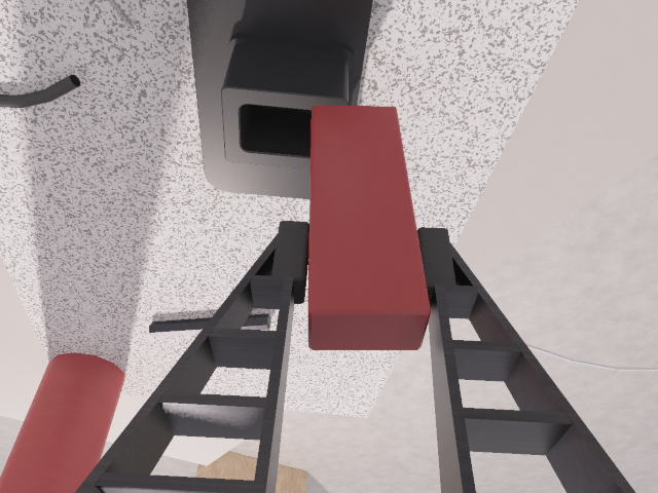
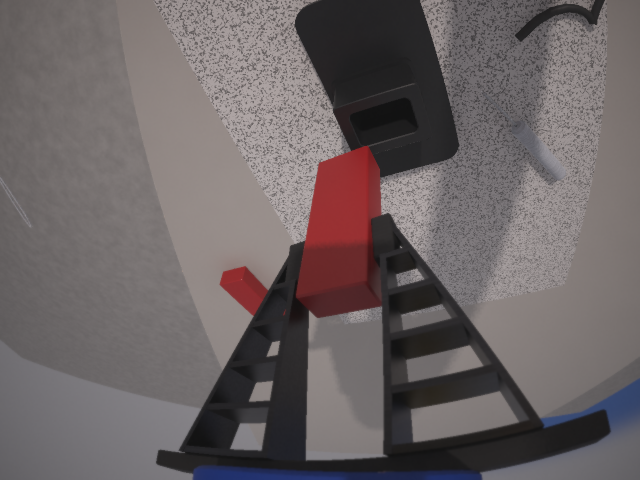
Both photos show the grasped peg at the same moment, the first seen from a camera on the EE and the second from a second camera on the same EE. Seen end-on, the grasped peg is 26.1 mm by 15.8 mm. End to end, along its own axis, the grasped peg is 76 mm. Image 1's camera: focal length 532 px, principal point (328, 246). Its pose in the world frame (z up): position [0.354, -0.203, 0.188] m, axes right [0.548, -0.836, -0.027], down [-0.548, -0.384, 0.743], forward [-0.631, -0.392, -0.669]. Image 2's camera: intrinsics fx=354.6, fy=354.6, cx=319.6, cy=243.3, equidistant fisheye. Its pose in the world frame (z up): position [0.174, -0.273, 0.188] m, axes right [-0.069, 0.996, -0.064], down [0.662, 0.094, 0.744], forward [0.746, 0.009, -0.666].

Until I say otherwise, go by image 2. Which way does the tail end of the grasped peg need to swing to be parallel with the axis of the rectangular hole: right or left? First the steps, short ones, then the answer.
Tip at (349, 165)
50 mm back along its center line: (343, 243)
If it were straight, that would be at (348, 242)
The difference has a component of 5.0 px left
At about 2.62 px/mm, that's 5.0 / 2.62 = 1.9 mm
Its tail end leans asin(1.9 / 50) = 2° that way, so its tip points right
So: right

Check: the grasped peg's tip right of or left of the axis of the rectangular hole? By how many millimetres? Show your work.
Tip at (349, 165), rectangular hole at (384, 123)
Gap along the axis ≈ 9.0 mm
Pushed straight in, it lands at (349, 155)
Its miss has a component of 37.6 px left
Scale that way ≈ 2.06 px/mm
Offset = 37.6 / 2.06 = 18.3 mm
So: 18.3 mm left

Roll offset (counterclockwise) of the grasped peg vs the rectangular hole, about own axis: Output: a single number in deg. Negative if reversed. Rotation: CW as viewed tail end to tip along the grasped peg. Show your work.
Across its tip, its midline runs from (326, 173) to (372, 157)
Matched to the rectangular hole, that would run from (325, 172) to (373, 159)
So it's rolled about 4° counterclockwise
So: 4

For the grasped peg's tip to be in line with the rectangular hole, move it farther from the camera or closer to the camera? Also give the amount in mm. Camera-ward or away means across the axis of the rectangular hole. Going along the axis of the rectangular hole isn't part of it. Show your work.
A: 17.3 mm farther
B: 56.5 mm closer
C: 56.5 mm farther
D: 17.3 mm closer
Image 2: tip at (349, 165), rectangular hole at (384, 123)
Image 1: tip at (352, 126), rectangular hole at (283, 132)
Let g be the gap along the axis, d the offset away from image 2's camera, and s the offset to the right in image 2
s ≈ -18.3 mm
In image 2 it looks 17.6 mm out along the axis: 0.48 g + 0.87 d + 0.1 s = 17.6
In image 1 it looks -5.5 mm out along the axis: 0.59 g - 0.79 d - 0.15 s = -5.5
Solving: g = 9.2 mm, d = 17.3 mm
So: D
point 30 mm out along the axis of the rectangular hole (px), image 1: (275, 192)
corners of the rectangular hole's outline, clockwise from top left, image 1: (239, 104), (329, 113), (324, 158), (241, 151)
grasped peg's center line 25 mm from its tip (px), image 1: (356, 178)
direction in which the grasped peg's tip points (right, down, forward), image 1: [-0.01, -0.75, 0.66]
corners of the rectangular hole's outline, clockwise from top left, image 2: (347, 115), (408, 97), (419, 131), (362, 147)
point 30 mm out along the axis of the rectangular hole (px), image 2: (390, 158)
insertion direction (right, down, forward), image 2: [0.06, -0.74, 0.67]
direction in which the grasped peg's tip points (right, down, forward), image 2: [0.10, -0.75, 0.65]
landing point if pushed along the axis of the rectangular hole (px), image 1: (352, 109)
